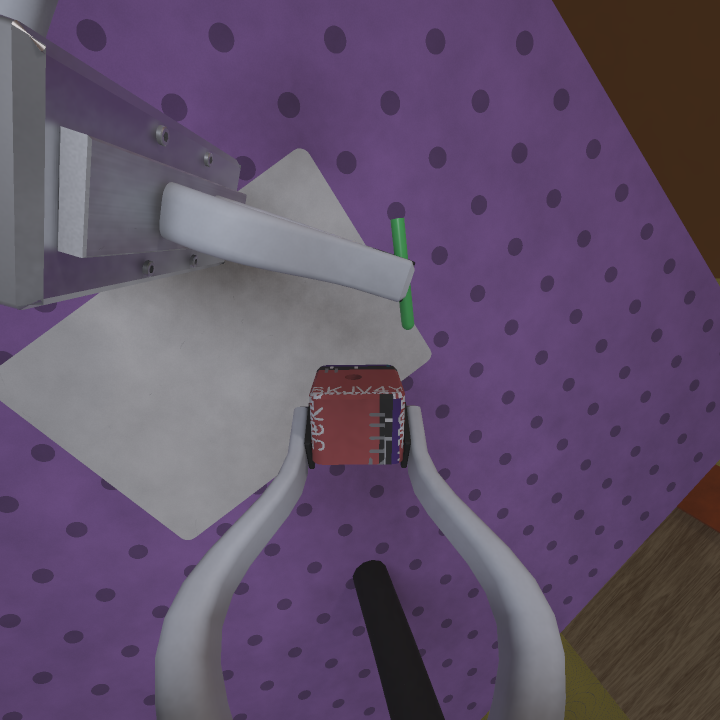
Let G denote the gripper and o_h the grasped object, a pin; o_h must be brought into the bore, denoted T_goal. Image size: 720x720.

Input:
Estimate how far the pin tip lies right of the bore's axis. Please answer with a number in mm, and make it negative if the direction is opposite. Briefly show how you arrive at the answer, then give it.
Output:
Tip at (408, 329), bore at (353, 376)
Gap along the axis ≈ 9.2 mm
Pushed straight in, it lands at (407, 353)
Its miss has a component of 53.3 px right
Scale that way ≈ 2.85 px/mm
Offset = 53.3 / 2.85 = 18.7 mm
Answer: +18.7
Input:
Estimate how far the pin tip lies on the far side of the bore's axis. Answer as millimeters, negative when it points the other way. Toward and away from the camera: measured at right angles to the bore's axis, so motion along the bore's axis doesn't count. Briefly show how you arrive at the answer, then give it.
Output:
Tip at (408, 329), bore at (353, 376)
Gap along the axis ≈ 9.2 mm
Pushed straight in, it lands at (407, 353)
Its miss has a component of 24.3 px away from the camera
Scale that way ≈ 0.84 px/mm
Offset = 24.3 / 0.84 = 28.9 mm
Answer: +28.9
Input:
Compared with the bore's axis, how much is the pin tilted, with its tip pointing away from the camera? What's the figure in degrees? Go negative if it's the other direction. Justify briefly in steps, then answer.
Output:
If it were straight, the pin would be seen about 78° from end-on
It's seen about 78° from end-on
Its tail end leans 78 - 78 = 0°
Answer: 0
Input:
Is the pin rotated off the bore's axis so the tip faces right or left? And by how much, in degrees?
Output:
8° right
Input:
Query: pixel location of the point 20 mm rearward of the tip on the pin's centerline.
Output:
(403, 276)
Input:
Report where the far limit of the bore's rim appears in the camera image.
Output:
(354, 374)
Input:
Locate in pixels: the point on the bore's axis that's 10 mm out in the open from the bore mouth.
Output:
(353, 346)
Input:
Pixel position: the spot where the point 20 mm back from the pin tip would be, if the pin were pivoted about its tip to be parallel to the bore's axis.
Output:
(410, 275)
